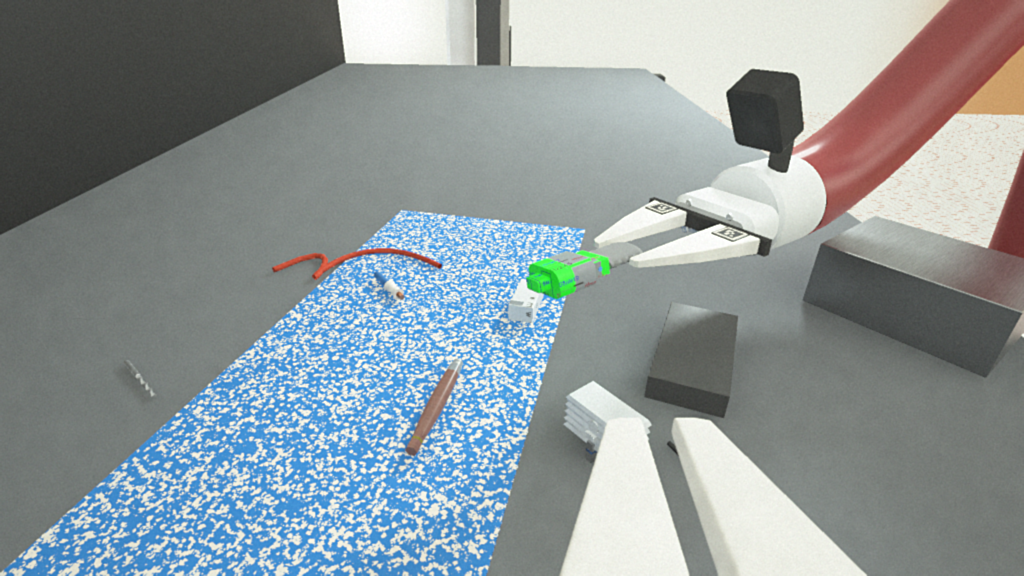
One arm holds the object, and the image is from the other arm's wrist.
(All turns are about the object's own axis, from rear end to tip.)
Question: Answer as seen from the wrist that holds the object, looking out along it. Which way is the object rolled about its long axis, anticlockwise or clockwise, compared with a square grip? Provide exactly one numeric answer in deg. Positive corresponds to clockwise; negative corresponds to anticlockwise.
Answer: +10
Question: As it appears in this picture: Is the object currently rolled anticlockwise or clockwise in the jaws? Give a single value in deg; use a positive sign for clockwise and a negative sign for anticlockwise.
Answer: -10
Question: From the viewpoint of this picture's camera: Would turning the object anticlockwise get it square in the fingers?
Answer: No
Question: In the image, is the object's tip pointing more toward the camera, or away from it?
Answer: Toward
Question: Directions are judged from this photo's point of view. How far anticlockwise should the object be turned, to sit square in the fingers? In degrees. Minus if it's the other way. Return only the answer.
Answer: -10
